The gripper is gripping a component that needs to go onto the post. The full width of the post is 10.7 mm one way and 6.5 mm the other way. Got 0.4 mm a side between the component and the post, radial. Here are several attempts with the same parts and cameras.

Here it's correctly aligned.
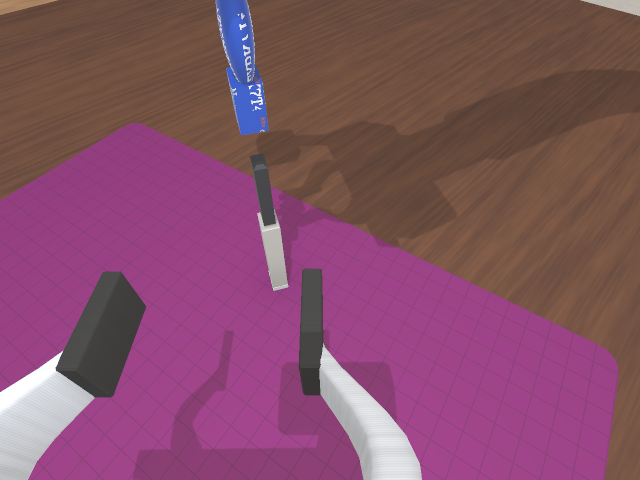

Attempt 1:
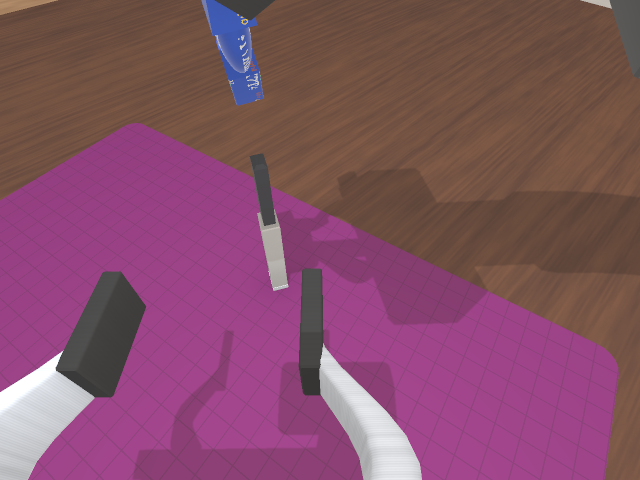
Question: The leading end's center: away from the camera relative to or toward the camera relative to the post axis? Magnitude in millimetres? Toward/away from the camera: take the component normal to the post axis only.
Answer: 10 mm away

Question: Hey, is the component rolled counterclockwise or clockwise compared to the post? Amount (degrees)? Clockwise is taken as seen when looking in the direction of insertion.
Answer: 3 degrees counterclockwise

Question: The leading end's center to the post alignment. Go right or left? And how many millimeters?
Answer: 0 mm
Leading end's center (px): x=244, y=84
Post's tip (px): x=258, y=159
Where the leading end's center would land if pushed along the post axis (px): x=255, y=145
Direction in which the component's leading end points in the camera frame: [-0.09, 0.07, 0.99]

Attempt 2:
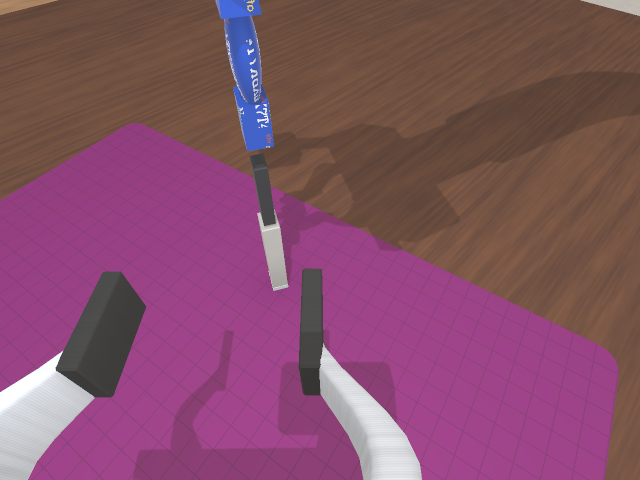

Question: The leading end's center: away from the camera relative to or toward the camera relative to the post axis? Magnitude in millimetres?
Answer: 1 mm toward

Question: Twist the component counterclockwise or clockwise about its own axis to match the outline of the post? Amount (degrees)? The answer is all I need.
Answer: 0 degrees

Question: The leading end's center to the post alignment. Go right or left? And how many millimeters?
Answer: 1 mm left
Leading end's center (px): x=257, y=138
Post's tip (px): x=258, y=159
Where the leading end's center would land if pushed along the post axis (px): x=261, y=160
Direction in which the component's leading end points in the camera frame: [0.00, 0.61, 0.79]

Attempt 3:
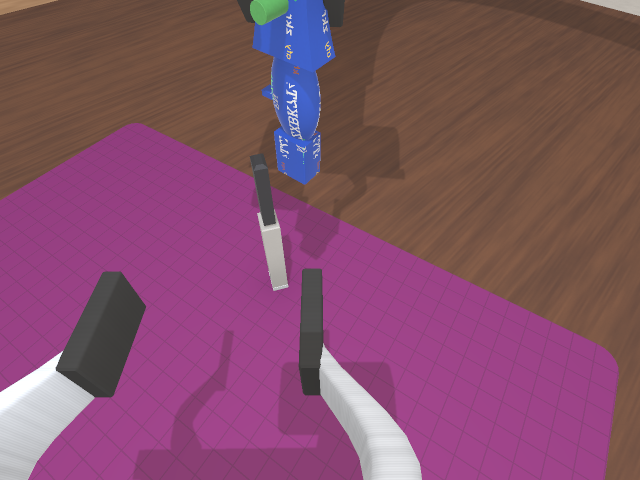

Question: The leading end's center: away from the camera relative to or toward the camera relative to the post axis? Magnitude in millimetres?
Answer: 11 mm toward

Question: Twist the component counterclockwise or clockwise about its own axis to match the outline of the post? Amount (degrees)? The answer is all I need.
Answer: 37 degrees clockwise

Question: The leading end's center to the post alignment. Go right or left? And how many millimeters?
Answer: 18 mm left
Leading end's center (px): x=299, y=170
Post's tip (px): x=258, y=159
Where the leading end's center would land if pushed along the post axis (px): x=299, y=171
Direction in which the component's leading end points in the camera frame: [-0.01, 0.59, 0.81]

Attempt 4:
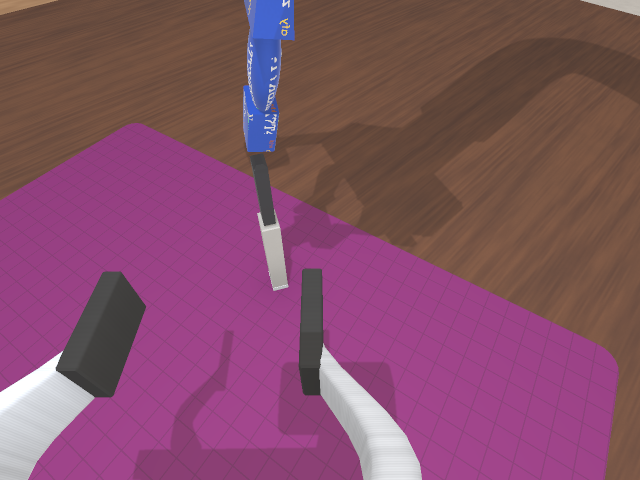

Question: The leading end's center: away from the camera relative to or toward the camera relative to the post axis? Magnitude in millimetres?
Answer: 2 mm toward

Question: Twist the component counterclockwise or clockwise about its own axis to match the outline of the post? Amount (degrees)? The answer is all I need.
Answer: 3 degrees counterclockwise

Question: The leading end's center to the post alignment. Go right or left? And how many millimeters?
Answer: 2 mm left
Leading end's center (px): x=258, y=138
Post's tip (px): x=258, y=159
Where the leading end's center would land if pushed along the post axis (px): x=262, y=162
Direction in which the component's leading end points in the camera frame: [-0.20, 0.49, 0.85]
